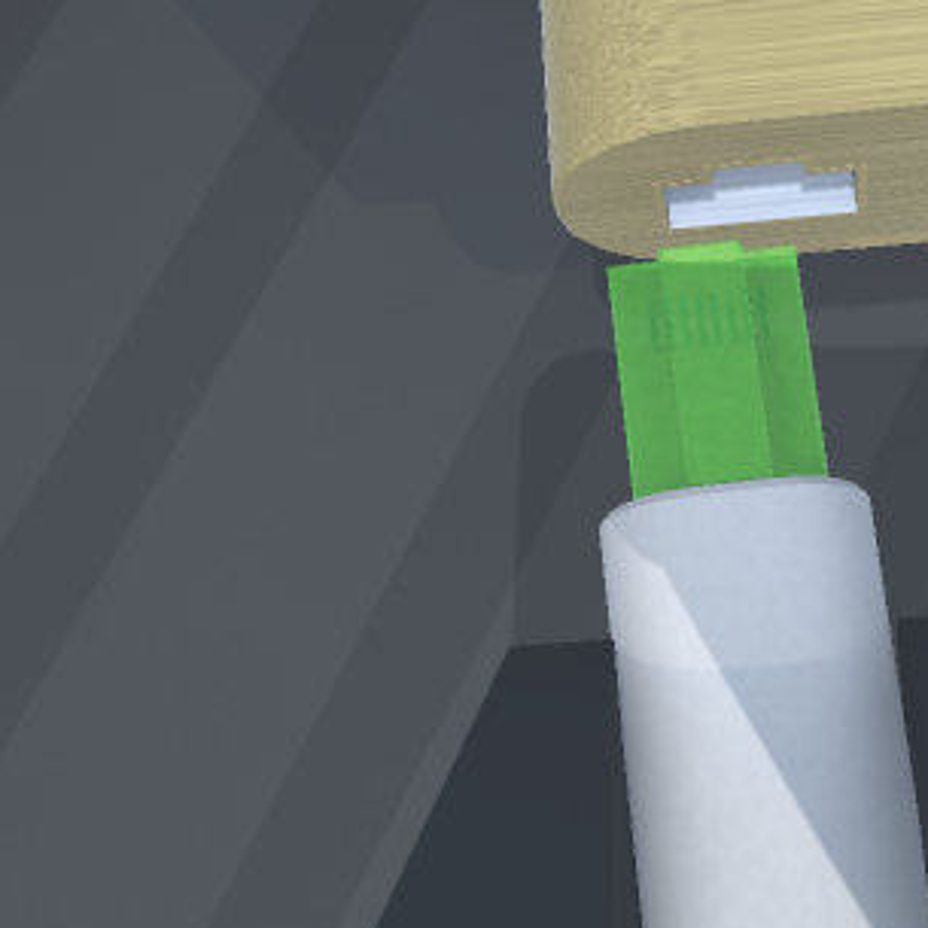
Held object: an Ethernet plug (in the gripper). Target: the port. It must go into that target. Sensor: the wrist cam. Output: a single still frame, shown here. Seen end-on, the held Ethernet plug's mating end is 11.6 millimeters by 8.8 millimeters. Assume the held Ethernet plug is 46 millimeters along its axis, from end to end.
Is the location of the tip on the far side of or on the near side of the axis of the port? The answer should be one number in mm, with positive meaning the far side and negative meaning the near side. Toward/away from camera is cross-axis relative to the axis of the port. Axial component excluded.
-3
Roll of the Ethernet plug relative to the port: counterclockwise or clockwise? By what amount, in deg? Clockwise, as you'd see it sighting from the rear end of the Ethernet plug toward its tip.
clockwise, 1°
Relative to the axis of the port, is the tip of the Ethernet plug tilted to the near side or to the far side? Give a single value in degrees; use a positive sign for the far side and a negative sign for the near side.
-2
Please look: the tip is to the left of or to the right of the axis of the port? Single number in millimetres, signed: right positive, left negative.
-4
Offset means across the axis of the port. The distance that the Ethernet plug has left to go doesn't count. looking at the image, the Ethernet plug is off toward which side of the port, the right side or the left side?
the left side
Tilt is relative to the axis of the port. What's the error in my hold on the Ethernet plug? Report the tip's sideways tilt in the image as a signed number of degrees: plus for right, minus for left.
-2°
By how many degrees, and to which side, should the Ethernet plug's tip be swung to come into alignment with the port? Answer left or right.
2 degrees, right
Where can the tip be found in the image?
[702, 270]
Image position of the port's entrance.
[761, 200]
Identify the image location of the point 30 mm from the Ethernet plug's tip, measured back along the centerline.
[766, 762]
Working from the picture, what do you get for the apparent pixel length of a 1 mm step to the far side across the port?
5.8
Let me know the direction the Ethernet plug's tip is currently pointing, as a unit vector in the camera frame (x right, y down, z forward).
[-0.09, -0.91, 0.40]
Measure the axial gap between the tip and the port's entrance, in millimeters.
6 mm
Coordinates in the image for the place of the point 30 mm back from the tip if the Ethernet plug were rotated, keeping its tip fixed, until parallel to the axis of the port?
[744, 760]
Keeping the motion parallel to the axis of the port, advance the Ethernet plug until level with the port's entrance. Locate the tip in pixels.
[695, 188]
